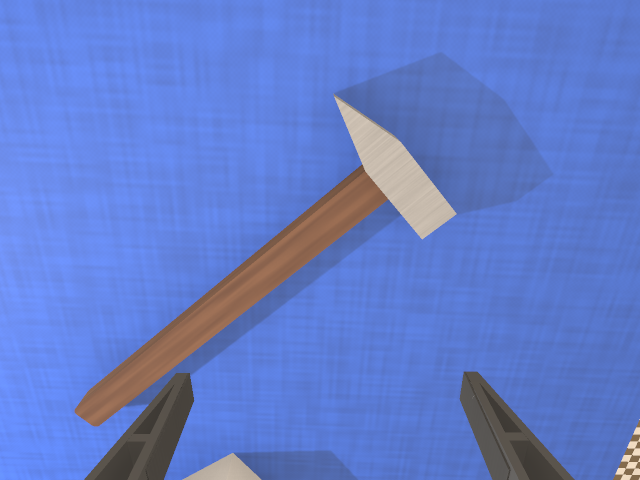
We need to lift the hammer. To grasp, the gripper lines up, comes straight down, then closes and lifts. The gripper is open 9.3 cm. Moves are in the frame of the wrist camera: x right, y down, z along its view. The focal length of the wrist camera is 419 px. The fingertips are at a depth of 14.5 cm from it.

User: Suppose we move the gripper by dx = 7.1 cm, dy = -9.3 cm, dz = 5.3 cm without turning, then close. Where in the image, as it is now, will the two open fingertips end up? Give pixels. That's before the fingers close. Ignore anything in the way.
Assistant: (377, 150) and (574, 148)

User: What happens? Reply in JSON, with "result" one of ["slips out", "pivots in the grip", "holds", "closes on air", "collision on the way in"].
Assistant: {"result": "collision on the way in"}

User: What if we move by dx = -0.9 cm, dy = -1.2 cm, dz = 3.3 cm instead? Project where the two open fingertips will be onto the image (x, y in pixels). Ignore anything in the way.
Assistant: (195, 332) and (414, 330)

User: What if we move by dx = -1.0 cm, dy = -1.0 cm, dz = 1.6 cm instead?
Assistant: (177, 346) and (420, 344)
